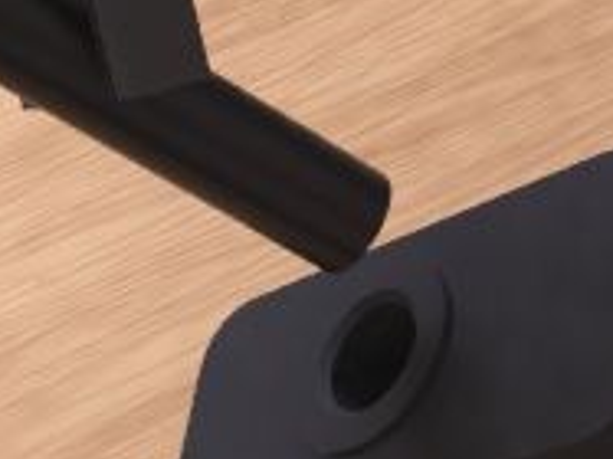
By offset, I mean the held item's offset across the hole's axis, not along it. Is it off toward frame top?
Yes

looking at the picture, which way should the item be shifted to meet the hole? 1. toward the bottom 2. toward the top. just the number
1

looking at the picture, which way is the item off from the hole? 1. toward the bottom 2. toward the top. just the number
2

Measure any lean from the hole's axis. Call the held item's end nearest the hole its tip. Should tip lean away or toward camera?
away

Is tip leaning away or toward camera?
toward

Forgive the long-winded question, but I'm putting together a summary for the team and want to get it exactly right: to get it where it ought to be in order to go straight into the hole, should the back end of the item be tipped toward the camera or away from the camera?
Toward

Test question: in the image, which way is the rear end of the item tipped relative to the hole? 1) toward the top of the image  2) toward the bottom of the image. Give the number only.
2

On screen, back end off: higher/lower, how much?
Lower, 2.6°

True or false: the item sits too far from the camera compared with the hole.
False

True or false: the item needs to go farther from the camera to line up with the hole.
True
